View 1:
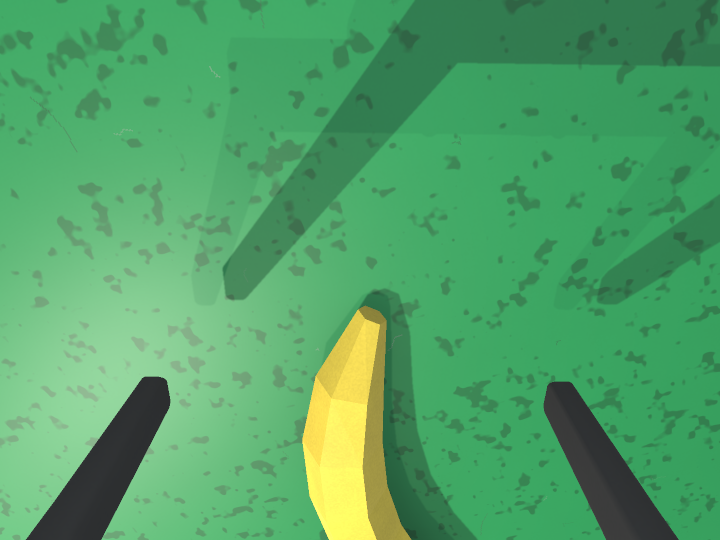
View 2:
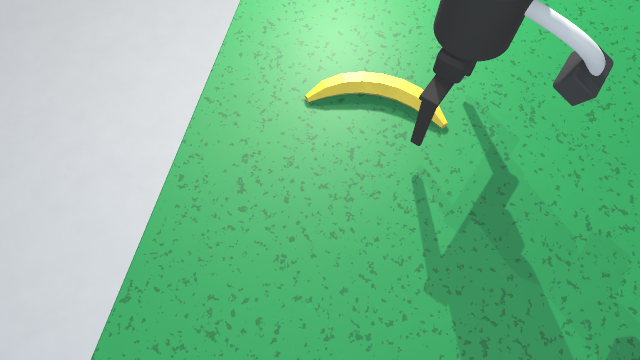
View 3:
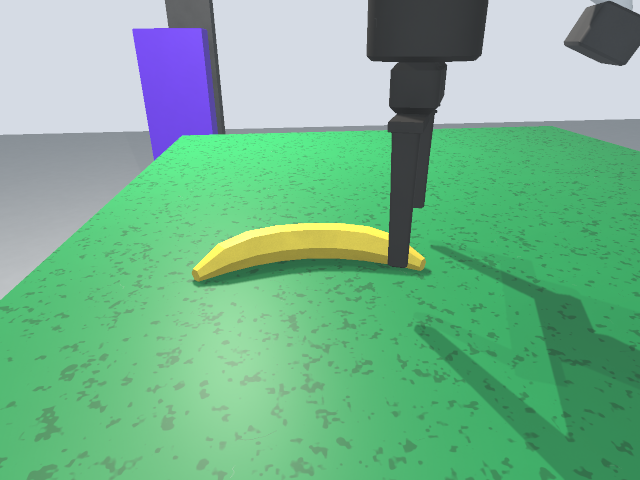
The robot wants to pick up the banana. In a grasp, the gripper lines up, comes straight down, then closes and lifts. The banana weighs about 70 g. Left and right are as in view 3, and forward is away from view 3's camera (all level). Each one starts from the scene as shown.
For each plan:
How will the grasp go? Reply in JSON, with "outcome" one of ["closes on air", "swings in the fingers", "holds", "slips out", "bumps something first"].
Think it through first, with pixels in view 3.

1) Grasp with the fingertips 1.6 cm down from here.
Open fingertips: (396, 285) and (414, 225)
Their height above the table: 1.2 cm
Way in: clear.
The fingers overlap it by 0.7 cm from their tips.
They meet a corner or a slope.
That's too steep for friction to hold.
Answer: {"outcome": "slips out"}

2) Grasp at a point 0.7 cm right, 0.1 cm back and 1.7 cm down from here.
Open fingertips: (407, 286) and (423, 226)
Their height above the table: 1.1 cm
Way in: clear.
The fingers overlap it by 0.4 cm from their tips.
They meet a corner or a slope.
That's too steep for friction to hold.
Answer: {"outcome": "slips out"}
